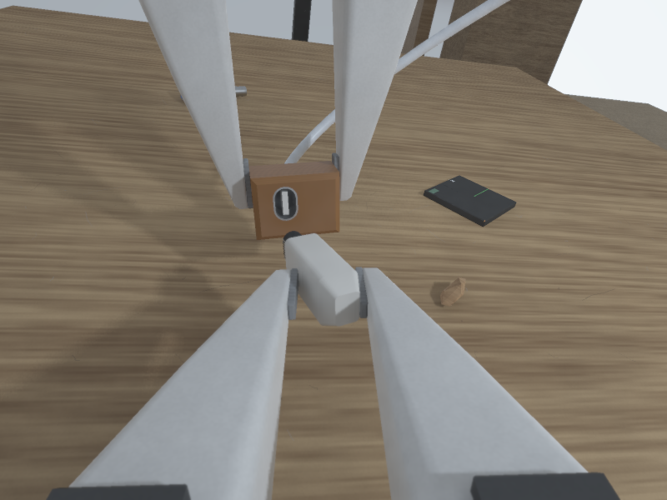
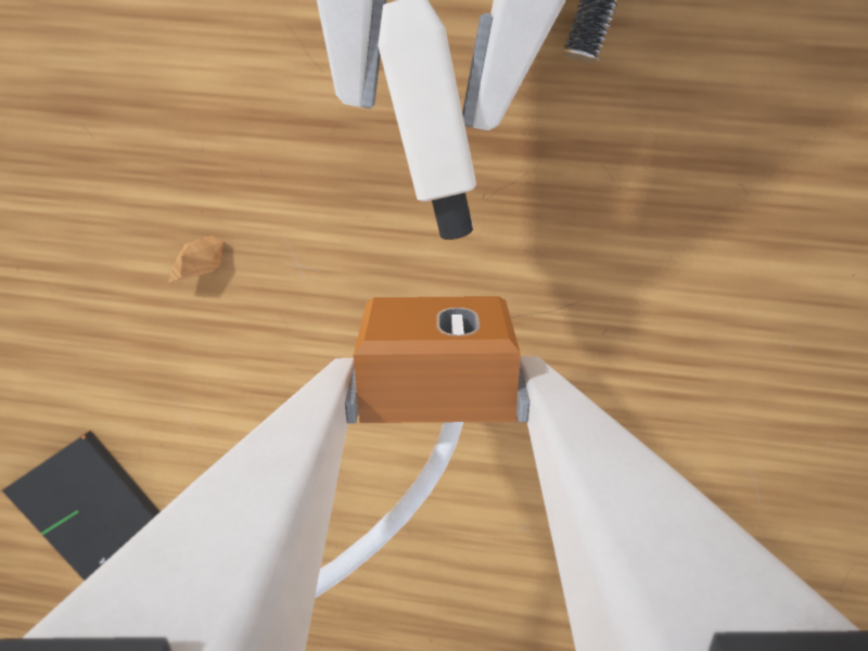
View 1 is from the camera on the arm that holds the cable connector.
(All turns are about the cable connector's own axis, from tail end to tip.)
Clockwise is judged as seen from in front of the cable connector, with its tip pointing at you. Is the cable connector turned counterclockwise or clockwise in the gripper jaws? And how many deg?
0 degrees
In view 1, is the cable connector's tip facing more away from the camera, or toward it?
Away
